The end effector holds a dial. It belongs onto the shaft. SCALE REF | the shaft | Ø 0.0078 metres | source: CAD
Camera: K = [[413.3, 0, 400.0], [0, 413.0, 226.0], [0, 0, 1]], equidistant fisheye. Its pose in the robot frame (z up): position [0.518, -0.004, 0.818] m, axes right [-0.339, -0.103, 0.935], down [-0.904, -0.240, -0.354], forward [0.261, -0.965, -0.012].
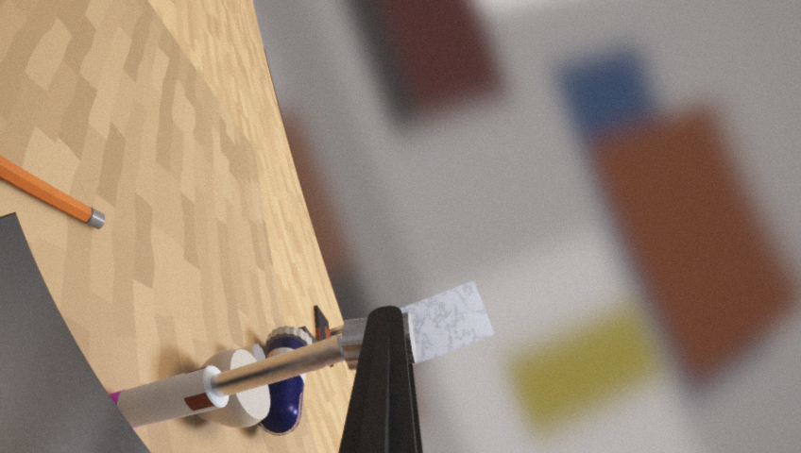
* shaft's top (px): (342, 347)
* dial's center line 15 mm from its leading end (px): (399, 339)
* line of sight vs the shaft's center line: 76 degrees
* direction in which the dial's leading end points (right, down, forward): [-0.99, 0.15, 0.07]
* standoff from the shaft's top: 2.0 mm
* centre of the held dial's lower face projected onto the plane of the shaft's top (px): (342, 347)
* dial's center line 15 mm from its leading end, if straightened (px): (396, 328)
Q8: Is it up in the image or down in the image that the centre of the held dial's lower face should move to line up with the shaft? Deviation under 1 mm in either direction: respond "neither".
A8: neither
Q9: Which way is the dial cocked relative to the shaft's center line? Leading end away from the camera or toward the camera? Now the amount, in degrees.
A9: away, 1 degree
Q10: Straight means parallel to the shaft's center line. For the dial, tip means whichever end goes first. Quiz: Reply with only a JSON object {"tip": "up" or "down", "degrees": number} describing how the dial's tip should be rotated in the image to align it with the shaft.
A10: {"tip": "down", "degrees": 12}
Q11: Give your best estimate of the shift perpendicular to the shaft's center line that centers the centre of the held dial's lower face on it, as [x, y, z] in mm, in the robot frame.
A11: [0.0, 0.0, 0.0]
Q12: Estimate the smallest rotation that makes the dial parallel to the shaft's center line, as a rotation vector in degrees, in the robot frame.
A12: [0, 12, 0]
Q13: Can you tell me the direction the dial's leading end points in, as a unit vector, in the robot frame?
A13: [0.21, 0.00, -0.98]
